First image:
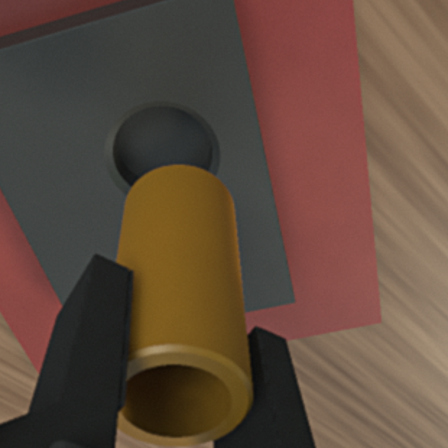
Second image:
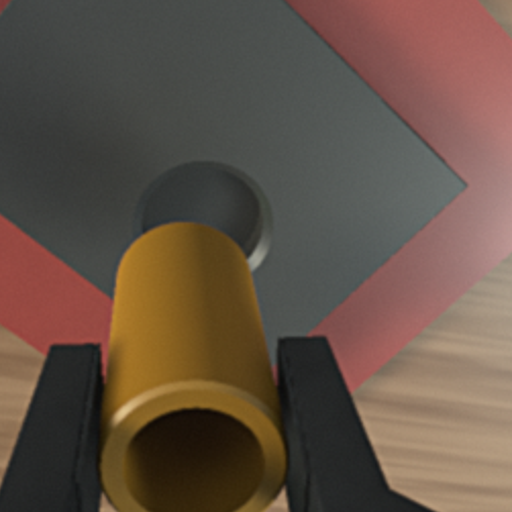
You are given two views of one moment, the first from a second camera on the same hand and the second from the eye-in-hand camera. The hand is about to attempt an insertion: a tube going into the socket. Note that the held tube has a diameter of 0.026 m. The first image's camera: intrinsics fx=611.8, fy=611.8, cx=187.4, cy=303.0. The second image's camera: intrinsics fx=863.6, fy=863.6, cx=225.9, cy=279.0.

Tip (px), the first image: (179, 214)
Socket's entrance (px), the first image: (162, 157)
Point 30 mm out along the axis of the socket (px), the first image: (158, 218)
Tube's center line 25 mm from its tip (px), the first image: (177, 281)
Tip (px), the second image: (184, 285)
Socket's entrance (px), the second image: (203, 228)
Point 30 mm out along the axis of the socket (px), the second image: (211, 290)
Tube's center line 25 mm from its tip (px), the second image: (187, 349)
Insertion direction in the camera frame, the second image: [-0.08, -0.44, 0.90]
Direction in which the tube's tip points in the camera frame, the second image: [-0.07, -0.42, 0.90]
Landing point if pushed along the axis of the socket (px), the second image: (180, 233)
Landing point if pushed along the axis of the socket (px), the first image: (180, 163)
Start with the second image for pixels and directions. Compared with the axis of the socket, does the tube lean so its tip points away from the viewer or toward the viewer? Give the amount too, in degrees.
Away, 1 deg
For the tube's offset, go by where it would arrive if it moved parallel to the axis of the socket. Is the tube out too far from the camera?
Yes
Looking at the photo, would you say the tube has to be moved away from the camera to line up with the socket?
No
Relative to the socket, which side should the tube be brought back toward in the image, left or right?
Right
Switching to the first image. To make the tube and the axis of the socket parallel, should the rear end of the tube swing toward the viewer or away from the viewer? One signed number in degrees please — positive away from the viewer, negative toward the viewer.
-1
